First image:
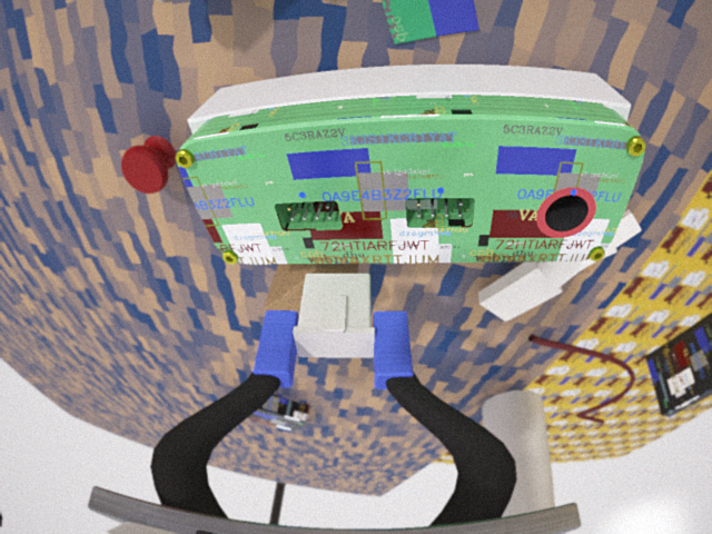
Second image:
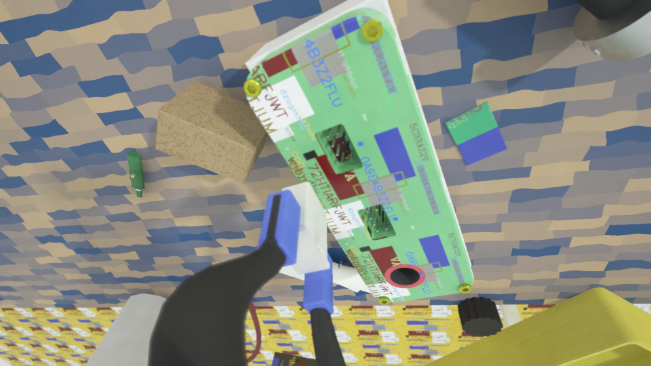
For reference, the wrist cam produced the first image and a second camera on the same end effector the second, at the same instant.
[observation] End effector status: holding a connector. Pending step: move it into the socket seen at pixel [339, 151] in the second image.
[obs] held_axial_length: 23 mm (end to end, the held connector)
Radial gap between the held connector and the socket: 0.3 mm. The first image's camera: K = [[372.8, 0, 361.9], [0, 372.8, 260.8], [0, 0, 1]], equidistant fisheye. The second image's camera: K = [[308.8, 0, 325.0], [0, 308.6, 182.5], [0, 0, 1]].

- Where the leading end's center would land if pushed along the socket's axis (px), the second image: [310, 181]
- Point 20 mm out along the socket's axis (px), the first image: [293, 263]
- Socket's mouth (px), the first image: [308, 216]
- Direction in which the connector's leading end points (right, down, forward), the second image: [0.00, -0.66, 0.75]

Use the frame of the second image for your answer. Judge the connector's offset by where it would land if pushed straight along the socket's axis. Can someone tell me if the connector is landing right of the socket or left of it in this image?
It's landing left of it.

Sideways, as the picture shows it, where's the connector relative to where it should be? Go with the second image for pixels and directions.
Too far left
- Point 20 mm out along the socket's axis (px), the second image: [334, 183]
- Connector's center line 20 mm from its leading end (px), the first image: [335, 336]

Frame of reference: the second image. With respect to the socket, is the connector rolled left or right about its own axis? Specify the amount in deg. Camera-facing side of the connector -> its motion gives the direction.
Right, 6°

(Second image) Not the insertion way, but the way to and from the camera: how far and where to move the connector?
17.1 mm closer to the camera

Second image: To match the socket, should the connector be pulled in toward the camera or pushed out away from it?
Pulled in

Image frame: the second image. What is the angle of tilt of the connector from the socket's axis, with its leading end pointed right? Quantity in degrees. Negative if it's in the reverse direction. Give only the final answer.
-7

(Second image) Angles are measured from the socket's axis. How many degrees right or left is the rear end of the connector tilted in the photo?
7° right.
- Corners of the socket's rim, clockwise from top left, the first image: [273, 203], [337, 200], [343, 229], [282, 231]
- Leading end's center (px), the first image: [338, 285]
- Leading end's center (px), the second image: [305, 203]
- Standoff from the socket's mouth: 13.7 mm

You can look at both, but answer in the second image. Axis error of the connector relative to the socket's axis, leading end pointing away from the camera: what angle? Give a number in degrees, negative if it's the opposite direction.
-2

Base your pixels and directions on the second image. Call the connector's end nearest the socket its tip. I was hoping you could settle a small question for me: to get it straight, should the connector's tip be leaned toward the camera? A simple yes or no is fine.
No
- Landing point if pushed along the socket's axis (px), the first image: [344, 254]
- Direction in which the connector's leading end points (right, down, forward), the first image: [0.00, -0.66, 0.75]
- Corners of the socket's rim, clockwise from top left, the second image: [313, 133], [342, 122], [363, 167], [337, 175]
